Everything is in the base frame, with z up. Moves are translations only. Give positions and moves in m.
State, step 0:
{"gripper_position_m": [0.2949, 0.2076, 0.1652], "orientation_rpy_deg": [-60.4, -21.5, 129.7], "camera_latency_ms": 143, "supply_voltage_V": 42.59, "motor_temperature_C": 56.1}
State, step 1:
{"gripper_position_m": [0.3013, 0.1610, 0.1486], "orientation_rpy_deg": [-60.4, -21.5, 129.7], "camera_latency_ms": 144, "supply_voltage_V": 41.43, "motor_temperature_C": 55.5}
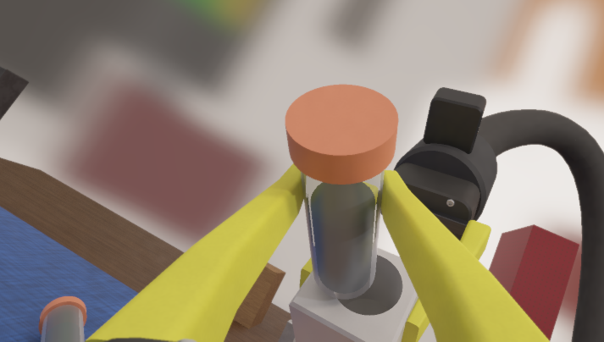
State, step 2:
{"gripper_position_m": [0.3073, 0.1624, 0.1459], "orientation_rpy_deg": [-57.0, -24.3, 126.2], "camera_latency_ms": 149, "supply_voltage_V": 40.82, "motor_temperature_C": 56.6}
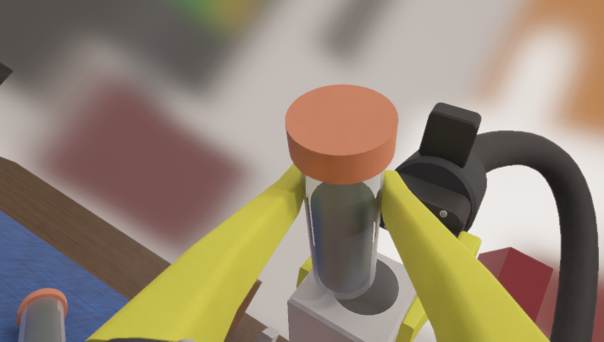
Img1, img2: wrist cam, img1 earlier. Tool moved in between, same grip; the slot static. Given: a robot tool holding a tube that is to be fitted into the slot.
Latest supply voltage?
40.82 V
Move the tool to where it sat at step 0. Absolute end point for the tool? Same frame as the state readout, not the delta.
[0.2949, 0.2076, 0.1652]
